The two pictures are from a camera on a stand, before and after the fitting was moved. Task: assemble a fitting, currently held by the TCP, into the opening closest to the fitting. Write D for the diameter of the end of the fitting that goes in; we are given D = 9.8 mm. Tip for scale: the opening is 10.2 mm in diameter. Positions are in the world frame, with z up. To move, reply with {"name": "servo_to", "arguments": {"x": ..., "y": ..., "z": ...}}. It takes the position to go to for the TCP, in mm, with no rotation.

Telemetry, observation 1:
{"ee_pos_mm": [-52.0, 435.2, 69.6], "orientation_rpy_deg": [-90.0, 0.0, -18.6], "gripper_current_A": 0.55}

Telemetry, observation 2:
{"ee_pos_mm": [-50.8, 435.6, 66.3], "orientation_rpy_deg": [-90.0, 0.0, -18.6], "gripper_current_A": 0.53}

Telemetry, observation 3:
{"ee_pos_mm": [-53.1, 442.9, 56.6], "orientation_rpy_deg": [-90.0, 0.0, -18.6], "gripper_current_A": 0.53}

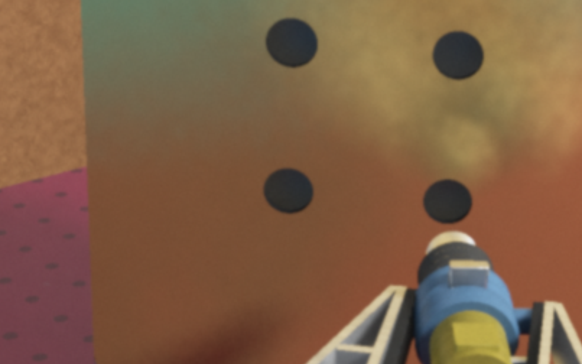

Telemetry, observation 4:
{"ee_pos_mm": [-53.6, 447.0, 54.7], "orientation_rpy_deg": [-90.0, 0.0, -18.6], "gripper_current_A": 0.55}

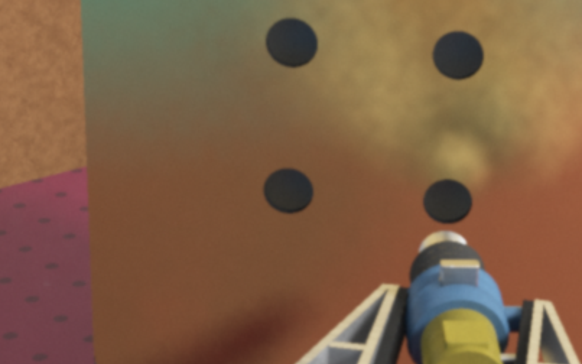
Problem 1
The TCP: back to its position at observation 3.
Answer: {"name": "servo_to", "arguments": {"x": -53.1, "y": 442.9, "z": 56.6}}
